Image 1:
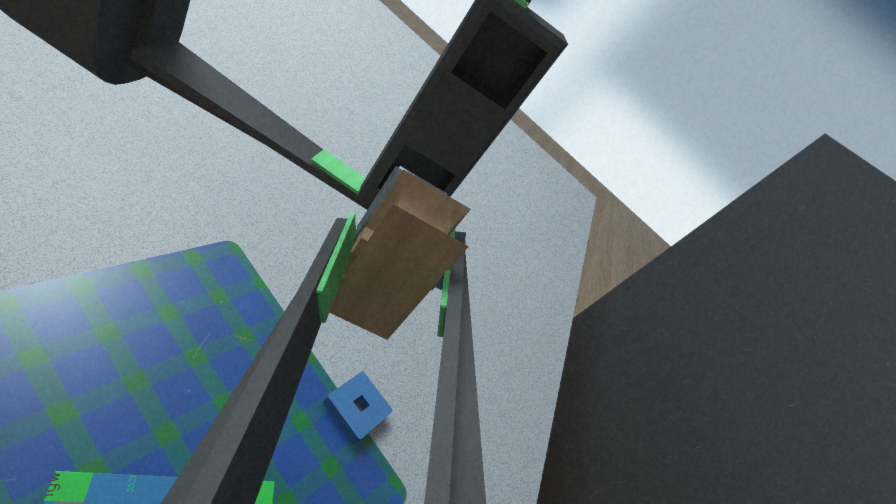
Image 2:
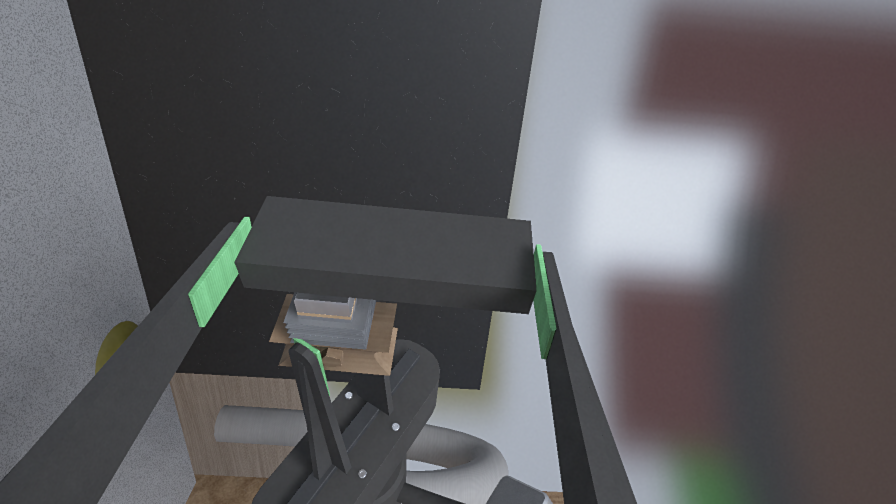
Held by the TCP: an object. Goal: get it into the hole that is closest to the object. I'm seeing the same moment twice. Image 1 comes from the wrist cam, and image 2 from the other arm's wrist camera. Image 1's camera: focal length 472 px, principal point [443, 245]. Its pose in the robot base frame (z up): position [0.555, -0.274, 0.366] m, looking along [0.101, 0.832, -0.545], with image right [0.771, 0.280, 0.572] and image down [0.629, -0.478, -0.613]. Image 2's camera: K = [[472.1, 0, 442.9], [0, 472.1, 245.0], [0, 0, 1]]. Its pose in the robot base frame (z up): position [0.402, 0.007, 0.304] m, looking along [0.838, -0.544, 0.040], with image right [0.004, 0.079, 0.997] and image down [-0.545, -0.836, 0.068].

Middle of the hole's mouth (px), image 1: [415, 181]
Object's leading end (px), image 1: [410, 197]
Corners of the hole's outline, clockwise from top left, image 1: [404, 144], [455, 175], [425, 215], [376, 187]
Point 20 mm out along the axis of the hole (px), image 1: [409, 207]
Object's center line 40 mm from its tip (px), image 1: [394, 260]
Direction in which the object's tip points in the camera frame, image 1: [0.08, -0.60, 0.79]
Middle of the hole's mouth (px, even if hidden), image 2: [327, 262]
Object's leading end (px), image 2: [327, 280]
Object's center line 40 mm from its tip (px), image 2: [338, 334]
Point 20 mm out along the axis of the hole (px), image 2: [333, 294]
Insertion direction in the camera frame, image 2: [0.06, -0.68, -0.73]
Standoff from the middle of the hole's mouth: 11.2 mm
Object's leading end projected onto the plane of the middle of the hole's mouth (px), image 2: [324, 262]
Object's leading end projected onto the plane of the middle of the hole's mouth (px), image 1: [414, 183]
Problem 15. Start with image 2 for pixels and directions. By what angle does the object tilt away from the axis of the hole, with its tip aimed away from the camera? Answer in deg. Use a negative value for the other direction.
0
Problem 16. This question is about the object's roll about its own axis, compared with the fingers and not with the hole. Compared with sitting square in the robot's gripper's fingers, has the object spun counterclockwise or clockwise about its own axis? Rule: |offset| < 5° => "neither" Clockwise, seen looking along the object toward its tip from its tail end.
Clockwise
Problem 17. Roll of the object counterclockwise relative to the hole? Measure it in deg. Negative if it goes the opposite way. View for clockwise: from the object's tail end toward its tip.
0
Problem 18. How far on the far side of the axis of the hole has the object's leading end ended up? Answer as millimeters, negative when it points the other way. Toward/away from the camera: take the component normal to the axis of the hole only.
0.5
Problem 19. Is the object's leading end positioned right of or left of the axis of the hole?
Left
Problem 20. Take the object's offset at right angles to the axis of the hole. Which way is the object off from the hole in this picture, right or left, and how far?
Left, 1.3 mm
